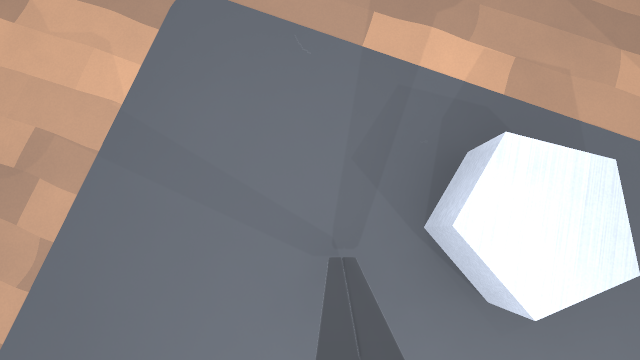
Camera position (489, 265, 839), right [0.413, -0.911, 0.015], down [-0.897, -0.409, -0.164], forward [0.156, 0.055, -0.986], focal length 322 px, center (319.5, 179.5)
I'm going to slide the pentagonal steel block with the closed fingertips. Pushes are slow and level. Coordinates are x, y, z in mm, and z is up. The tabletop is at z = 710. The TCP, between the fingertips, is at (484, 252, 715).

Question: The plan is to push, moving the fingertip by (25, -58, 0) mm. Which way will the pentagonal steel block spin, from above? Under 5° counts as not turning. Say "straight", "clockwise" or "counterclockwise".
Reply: counterclockwise

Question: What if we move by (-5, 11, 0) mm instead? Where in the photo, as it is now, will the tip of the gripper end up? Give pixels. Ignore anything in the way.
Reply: (309, 263)

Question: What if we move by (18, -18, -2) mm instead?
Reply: (403, 237)
